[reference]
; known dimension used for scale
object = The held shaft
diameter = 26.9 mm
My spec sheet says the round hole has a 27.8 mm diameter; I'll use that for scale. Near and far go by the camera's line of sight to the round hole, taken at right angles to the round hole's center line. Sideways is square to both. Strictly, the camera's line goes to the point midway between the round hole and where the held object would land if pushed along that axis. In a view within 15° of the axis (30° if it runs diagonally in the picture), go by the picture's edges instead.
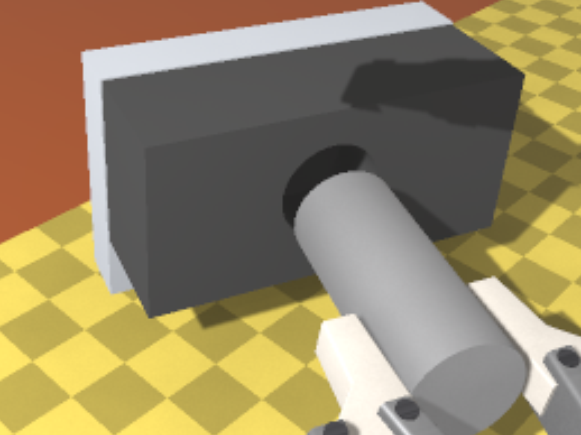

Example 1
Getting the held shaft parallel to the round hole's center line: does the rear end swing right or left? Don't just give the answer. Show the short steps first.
Tip at (343, 215)
50 mm back along its center line: (436, 351)
If it were straight, that would be at (459, 346)
The difference has a component of 20.3 px left
At about 4.74 px/mm, that's 20.3 / 4.74 = 4.3 mm
Its rear end leans asin(4.3 / 50) = 5° that way, so its tip points right
Answer: Right
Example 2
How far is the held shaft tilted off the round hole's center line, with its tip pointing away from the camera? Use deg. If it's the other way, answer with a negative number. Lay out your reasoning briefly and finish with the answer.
If it were straight, the held shaft would be seen about 47° from end-on
It's seen about 43° from end-on
Its rear end leans 47 - 43 = 4° toward the camera, so its tip points away from the camera
Answer: +4
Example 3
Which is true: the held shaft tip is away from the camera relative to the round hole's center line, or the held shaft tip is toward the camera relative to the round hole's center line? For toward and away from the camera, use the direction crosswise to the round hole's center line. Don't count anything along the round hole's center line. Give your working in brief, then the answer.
Tip at (343, 215), round hole at (330, 190)
Gap along the axis ≈ 7.7 mm
Pushed straight in, it lands at (329, 199)
Its miss has a component of 6.1 px away from the camera
Scale that way ≈ 2.7 px/mm
Offset = 6.1 / 2.7 = 2.3 mm
Answer: Away
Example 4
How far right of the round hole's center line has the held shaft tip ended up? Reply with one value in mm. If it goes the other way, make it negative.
-1.7
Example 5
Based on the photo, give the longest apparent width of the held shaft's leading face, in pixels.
105
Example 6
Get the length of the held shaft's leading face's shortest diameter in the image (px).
77
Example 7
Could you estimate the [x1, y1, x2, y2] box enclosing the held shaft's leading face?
[294, 171, 391, 258]
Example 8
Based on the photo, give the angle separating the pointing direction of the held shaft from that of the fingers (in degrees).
9
